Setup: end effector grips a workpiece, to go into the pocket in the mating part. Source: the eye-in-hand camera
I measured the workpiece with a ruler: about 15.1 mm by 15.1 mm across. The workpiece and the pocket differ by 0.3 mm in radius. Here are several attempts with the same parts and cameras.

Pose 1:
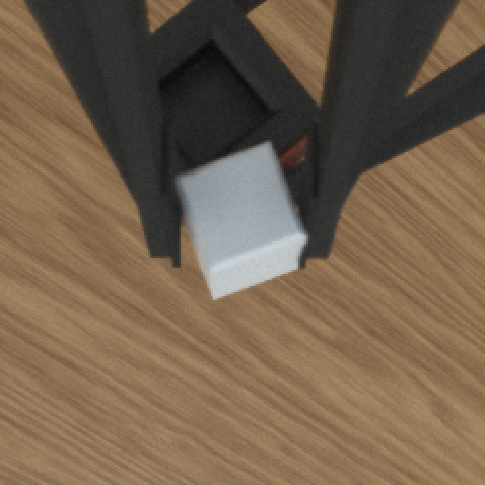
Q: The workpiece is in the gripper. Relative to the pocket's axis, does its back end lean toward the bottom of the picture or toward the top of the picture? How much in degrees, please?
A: Up, 6 degrees
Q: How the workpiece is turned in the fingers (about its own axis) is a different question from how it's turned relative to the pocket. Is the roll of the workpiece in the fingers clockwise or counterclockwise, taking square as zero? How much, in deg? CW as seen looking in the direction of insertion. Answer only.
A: Counterclockwise, 21 degrees
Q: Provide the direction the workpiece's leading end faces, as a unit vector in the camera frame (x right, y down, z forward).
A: [0.00, 0.07, 1.00]
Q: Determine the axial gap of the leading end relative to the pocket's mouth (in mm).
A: 2 mm

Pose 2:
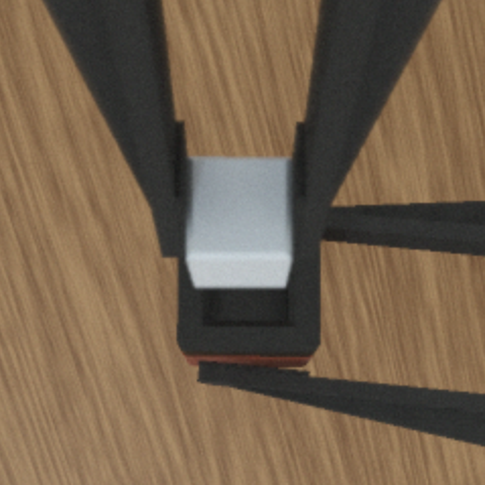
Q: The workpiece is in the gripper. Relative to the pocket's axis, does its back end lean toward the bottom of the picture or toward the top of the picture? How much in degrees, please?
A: 0 degrees
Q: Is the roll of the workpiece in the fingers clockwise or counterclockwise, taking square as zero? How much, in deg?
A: 0 degrees
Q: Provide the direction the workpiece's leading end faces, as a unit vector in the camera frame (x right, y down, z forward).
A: [0.01, 0.06, 1.00]
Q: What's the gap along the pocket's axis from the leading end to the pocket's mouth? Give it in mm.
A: Hard to tell when looking along the axis: about 25 to 45 mm. A look from the side would settle it.

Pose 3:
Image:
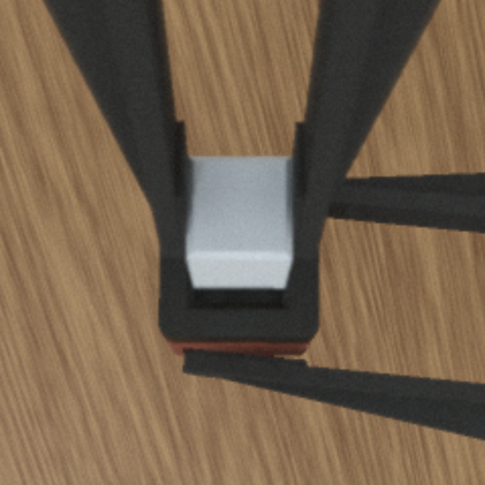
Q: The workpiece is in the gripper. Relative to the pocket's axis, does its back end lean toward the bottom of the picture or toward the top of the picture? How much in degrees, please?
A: 0 degrees
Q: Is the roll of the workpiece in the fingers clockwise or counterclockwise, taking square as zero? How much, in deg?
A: 0 degrees
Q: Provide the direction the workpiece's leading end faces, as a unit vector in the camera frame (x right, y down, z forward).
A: [0.00, 0.07, 1.00]
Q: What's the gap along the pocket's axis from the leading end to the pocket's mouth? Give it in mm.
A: Hard to tell when looking along the axis: about 6 to 24 mm. A look from the side would settle it.

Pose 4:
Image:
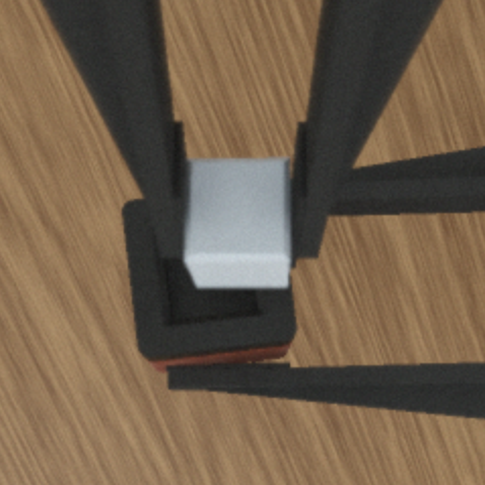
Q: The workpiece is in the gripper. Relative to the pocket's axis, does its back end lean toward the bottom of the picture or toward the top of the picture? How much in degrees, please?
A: Down, 1 degree
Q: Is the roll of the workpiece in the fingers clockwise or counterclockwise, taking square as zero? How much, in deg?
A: 0 degrees
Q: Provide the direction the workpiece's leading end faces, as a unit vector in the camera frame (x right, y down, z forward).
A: [0.04, 0.05, 1.00]
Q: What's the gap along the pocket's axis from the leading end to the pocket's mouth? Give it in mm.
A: Hard to tell when looking along the axis: about 6 to 24 mm. A look from the side would settle it.

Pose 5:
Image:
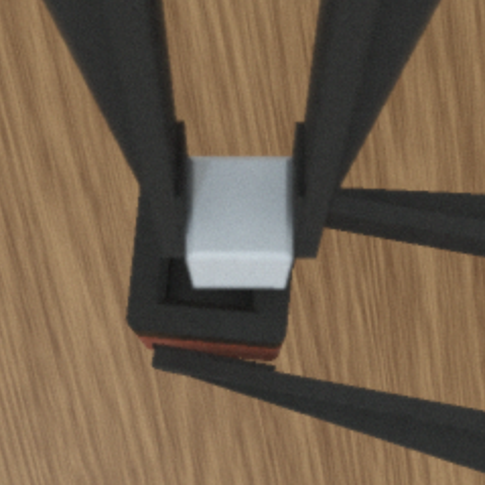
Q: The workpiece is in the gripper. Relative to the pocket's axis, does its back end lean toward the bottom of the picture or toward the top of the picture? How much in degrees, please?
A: 0 degrees
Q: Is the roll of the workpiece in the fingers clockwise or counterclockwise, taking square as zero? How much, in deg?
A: 0 degrees
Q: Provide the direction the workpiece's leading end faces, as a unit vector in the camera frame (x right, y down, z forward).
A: [0.00, 0.07, 1.00]
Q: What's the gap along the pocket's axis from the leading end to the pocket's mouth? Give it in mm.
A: Hard to tell when looking along the axis: about 5 to 23 mm. A look from the side would settle it.

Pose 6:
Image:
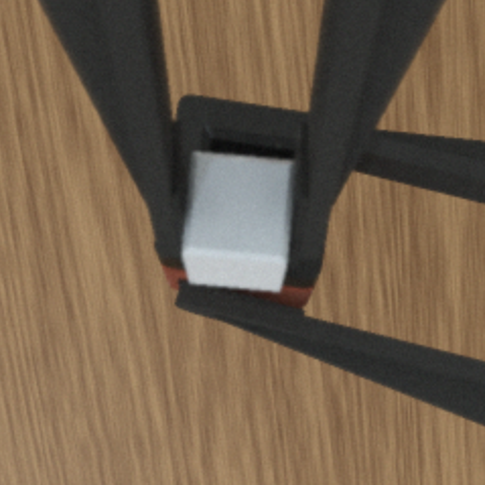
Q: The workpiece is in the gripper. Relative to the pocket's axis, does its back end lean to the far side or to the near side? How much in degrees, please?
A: 0 degrees
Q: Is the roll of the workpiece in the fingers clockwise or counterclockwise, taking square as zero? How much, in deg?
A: Clockwise, 5 degrees
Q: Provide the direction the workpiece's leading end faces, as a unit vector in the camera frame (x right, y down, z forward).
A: [0.00, 0.07, 1.00]
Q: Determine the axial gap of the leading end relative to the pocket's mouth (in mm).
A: 1 mm

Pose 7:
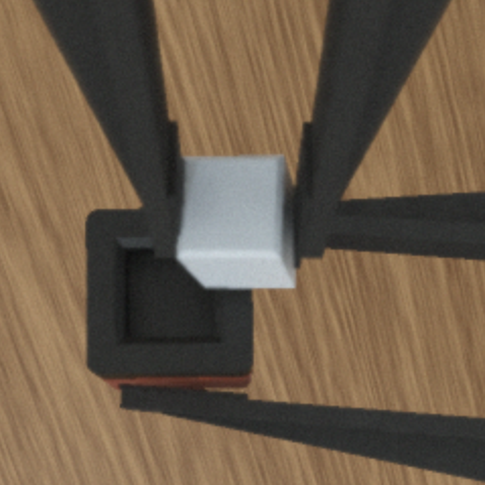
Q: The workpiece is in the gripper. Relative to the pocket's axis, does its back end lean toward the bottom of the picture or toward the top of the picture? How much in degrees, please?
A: 0 degrees
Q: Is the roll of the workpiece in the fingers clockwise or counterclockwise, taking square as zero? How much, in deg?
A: Clockwise, 2 degrees
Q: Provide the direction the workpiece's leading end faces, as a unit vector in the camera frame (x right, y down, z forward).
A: [0.16, 0.08, 0.98]
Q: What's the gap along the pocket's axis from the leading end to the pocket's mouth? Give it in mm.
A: Hard to tell when looking along the axis: about 0 to 17 mm. A look from the side would settle it.
